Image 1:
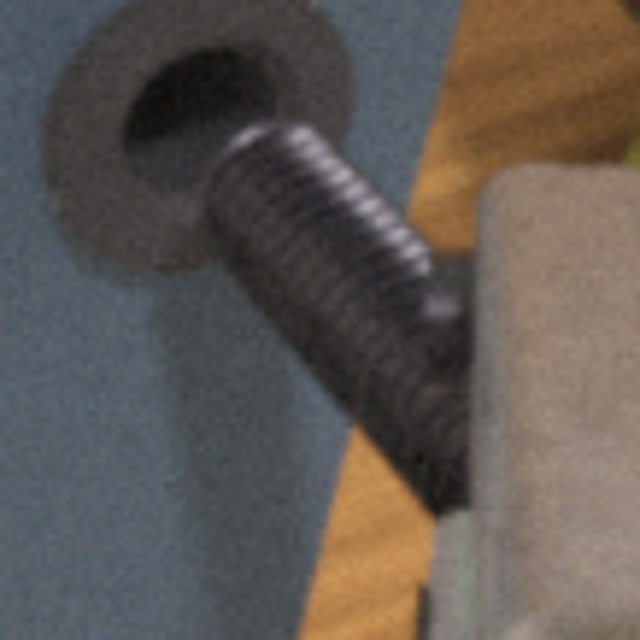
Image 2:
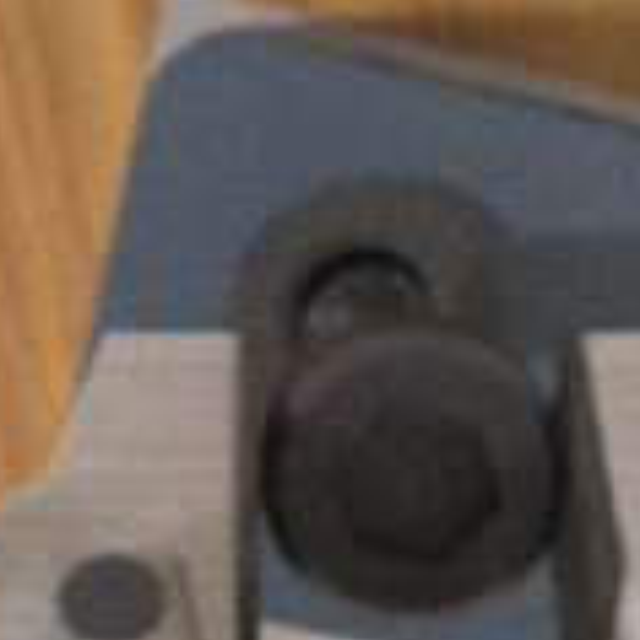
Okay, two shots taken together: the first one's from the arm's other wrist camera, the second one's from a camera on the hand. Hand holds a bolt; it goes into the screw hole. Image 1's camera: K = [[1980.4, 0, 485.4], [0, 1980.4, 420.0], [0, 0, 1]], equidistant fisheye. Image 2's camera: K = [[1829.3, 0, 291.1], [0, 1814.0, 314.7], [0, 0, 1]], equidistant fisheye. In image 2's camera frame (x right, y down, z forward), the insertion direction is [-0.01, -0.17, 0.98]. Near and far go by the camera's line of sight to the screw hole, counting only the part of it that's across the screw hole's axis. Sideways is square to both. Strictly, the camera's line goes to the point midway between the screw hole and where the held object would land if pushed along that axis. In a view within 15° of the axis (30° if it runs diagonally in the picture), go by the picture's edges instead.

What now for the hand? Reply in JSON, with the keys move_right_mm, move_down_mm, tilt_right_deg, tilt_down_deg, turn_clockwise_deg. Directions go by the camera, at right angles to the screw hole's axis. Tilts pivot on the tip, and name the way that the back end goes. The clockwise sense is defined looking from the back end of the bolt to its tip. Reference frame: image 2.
{"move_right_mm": 0.1, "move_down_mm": 0.4, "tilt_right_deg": 0, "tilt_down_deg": 0, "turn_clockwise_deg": 0}
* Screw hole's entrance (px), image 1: (207, 132)
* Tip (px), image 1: (264, 187)
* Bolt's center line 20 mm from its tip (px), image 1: (431, 376)
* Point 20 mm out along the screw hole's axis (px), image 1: (359, 305)
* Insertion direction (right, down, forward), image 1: [-0.52, -0.58, 0.63]
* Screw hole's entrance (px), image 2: (366, 318)
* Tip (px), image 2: (371, 331)
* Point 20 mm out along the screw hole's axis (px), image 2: (382, 372)
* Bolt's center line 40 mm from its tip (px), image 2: (413, 475)
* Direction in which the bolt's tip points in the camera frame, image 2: [-0.01, -0.17, 0.98]
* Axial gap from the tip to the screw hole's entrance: 7.2 mm
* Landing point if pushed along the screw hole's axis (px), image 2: (366, 313)
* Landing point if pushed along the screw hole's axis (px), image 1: (213, 130)
